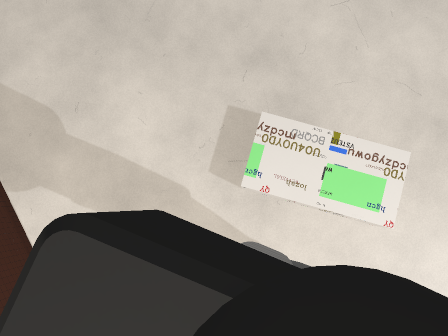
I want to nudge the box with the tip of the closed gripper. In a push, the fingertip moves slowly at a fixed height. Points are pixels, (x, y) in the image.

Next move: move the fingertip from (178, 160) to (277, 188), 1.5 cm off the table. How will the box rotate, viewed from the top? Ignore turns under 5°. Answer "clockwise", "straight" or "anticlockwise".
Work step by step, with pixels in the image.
In the image, it goes mostly right.
The center of mass is at (321, 171).
The push's line passes below the center of mass.
Pushing right, below the center of mass, turns it counterclockwise.
Answer: anticlockwise
